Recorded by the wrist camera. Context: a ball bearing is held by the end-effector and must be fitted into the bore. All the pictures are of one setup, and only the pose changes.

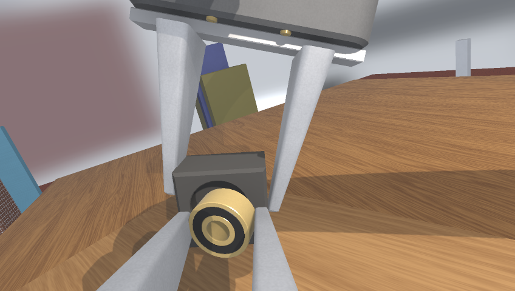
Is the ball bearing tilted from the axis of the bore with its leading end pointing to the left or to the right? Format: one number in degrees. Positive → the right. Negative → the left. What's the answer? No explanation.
14
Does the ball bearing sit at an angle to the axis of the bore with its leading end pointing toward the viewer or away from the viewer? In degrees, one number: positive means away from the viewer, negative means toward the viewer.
-5
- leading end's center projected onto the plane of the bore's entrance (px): (228, 209)
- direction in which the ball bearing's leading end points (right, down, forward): [0.25, -0.32, 0.92]
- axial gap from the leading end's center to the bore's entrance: 4.9 mm

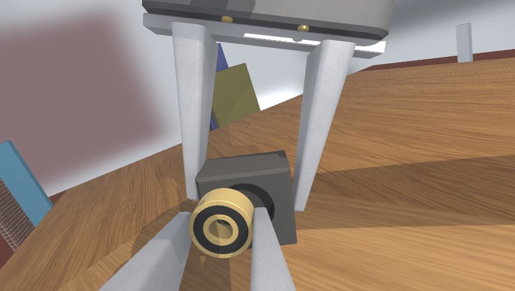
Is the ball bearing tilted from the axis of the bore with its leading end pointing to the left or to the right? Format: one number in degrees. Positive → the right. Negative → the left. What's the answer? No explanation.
5
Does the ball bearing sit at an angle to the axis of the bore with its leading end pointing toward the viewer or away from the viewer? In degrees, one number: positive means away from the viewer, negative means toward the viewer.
1
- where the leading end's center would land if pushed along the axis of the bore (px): (226, 212)
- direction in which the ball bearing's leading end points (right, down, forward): [0.07, -0.27, 0.96]
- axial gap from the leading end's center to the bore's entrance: 2.4 mm

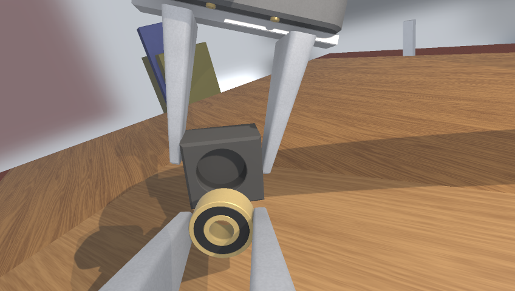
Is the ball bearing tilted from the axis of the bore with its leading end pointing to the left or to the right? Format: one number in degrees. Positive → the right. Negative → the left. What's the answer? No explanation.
8
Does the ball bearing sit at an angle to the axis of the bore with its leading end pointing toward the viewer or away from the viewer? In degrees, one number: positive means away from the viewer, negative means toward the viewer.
4
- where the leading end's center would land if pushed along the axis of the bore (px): (222, 183)
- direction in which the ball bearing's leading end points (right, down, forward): [0.00, -0.29, 0.96]
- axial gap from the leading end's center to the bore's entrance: 31.7 mm

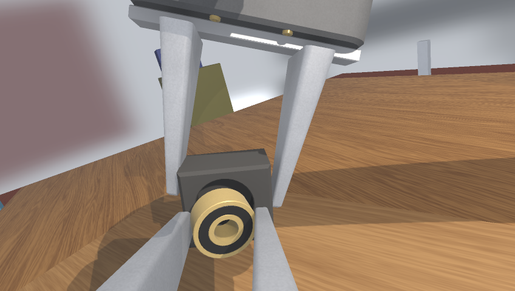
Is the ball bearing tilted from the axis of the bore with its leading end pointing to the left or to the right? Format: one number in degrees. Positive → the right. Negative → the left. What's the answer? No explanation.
-14
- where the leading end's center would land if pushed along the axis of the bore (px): (220, 209)
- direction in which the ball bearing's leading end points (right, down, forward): [-0.33, -0.28, 0.90]
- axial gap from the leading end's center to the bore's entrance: 6.1 mm

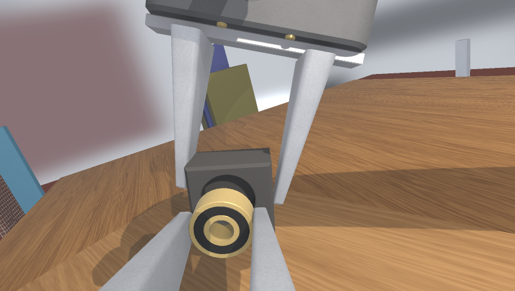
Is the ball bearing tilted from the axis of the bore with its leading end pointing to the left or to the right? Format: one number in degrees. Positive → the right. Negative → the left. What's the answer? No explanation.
0
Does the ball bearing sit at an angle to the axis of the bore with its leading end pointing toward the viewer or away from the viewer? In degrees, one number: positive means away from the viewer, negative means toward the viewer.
0
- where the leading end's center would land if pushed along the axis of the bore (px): (227, 200)
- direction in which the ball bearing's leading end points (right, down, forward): [0.00, -0.29, 0.96]
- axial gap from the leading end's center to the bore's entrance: 14.4 mm
